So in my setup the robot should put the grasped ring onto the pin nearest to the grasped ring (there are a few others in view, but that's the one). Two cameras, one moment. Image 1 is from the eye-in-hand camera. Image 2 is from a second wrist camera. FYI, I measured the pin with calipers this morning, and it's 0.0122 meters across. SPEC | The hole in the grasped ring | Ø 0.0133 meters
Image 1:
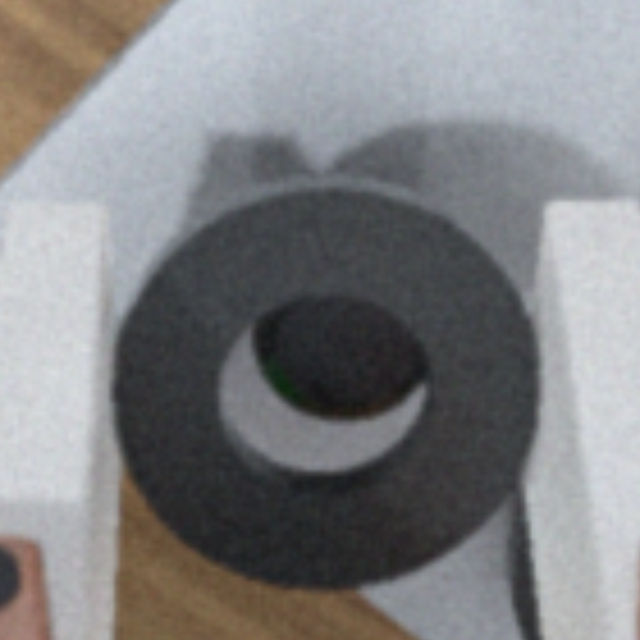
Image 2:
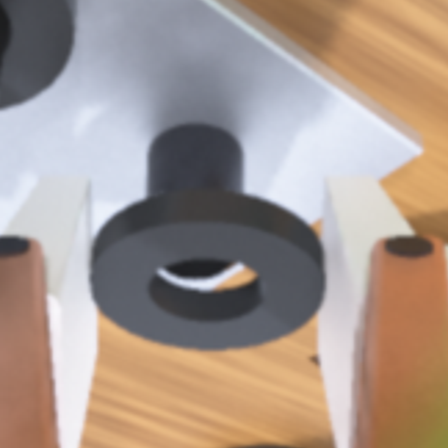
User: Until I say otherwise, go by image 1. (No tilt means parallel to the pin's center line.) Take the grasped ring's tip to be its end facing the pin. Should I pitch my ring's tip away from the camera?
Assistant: No.
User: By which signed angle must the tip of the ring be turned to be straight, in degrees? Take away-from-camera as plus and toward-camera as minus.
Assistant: -3.5°
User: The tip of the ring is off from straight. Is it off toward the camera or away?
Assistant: away
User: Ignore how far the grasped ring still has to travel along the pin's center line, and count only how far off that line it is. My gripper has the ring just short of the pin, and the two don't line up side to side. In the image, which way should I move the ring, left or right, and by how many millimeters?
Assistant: Right, 1.7 mm
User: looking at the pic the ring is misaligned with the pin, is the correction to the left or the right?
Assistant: to the right
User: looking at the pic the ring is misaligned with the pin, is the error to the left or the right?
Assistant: to the left
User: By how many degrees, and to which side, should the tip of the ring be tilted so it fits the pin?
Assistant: 2.1° to the right
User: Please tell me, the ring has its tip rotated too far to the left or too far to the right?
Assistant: Too far to the left.
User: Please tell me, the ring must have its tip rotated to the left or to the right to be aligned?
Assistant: To the right.
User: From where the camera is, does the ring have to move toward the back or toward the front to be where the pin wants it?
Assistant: front
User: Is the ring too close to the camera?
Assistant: No.
